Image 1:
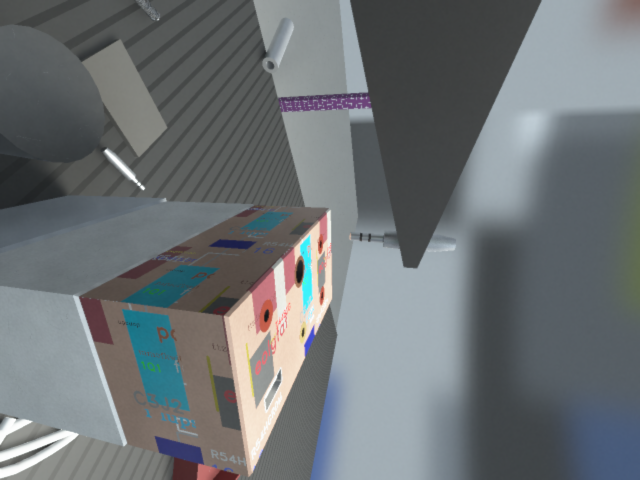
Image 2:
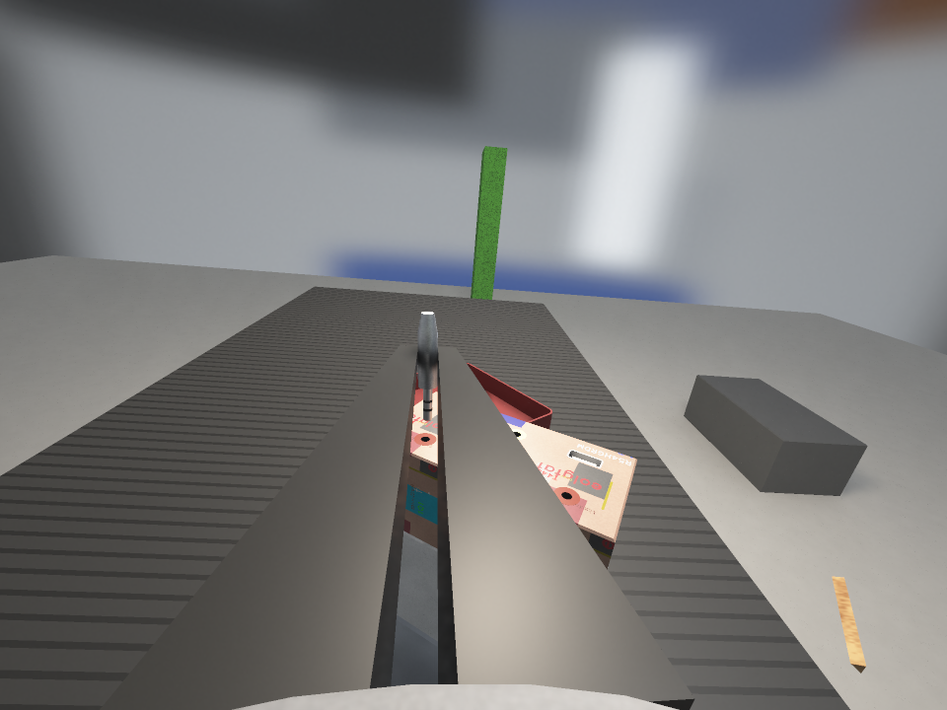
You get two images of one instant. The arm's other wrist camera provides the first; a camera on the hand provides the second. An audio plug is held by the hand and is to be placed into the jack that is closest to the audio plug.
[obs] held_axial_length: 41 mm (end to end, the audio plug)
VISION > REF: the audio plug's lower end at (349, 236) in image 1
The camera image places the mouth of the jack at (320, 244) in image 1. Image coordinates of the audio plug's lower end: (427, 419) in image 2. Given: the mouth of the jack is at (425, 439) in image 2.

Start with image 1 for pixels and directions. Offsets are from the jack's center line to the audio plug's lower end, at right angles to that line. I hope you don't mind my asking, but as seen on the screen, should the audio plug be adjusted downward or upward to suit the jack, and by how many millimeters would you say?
Downward, 4 mm
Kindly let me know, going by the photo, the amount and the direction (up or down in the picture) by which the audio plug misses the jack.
Up, 4 mm
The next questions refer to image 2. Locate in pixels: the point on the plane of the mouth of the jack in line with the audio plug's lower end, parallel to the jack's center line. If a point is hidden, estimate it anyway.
(426, 450)
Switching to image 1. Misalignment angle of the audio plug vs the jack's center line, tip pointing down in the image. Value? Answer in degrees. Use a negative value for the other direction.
-1
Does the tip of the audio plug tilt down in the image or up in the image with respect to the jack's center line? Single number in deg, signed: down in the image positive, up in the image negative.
-1
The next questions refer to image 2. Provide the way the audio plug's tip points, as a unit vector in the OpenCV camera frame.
[-0.04, 0.95, 0.31]
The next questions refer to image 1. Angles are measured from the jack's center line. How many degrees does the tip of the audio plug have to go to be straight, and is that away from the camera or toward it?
5°, away from the camera
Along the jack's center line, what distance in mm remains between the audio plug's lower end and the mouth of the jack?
14 mm
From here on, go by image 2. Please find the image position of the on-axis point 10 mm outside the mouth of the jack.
(426, 418)
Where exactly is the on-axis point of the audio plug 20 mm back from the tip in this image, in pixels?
(427, 370)
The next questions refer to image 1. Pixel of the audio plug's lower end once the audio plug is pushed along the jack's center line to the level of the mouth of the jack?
(317, 234)
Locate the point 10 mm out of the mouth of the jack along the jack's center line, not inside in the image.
(342, 245)
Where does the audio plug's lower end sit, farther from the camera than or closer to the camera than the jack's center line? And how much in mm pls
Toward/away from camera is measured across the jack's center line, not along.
7 mm closer
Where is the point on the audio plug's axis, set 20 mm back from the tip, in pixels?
(398, 240)
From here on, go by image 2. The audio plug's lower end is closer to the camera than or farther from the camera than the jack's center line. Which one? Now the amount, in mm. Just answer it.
8 mm closer
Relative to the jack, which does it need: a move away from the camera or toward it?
away
